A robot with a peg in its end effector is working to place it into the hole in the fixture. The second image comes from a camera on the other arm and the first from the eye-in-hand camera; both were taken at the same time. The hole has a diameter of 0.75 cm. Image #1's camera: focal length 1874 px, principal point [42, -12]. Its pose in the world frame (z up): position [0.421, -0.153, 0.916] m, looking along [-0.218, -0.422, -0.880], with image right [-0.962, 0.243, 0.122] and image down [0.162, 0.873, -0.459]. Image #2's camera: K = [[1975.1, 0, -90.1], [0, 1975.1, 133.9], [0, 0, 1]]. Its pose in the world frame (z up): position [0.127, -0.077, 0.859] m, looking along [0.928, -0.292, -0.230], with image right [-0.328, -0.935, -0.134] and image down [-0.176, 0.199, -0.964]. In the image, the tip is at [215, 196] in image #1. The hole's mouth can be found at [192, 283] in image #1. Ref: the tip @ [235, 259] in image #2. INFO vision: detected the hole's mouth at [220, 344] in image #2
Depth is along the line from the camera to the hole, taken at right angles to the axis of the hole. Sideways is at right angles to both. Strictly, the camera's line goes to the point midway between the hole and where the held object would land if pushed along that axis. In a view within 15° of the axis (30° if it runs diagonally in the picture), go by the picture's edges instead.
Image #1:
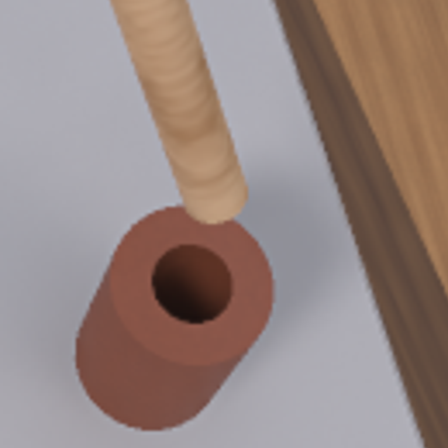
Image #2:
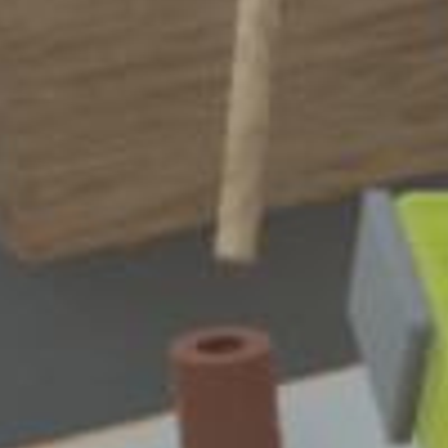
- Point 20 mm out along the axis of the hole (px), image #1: [240, 204]
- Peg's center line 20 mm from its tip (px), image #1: [163, 43]
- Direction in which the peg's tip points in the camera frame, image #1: [0.27, 0.67, 0.69]
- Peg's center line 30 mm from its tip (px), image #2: [253, 59]
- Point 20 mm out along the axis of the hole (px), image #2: [206, 214]
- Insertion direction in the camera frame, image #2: [0.13, 0.96, 0.23]
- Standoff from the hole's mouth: 12 mm
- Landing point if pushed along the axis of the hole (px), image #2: [243, 340]
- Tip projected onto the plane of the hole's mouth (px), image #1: [187, 246]
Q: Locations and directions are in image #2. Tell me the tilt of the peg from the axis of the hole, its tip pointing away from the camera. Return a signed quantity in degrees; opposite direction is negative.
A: -26
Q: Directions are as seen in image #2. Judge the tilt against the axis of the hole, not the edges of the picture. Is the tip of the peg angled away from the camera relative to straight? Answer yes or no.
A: no
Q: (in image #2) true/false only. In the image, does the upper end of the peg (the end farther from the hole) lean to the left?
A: false
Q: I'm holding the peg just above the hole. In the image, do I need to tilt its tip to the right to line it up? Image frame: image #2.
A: Yes
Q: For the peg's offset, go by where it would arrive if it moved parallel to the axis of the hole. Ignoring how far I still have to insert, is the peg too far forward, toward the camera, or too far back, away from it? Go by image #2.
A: It's too far back.
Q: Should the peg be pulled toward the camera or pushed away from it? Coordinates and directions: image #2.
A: pulled
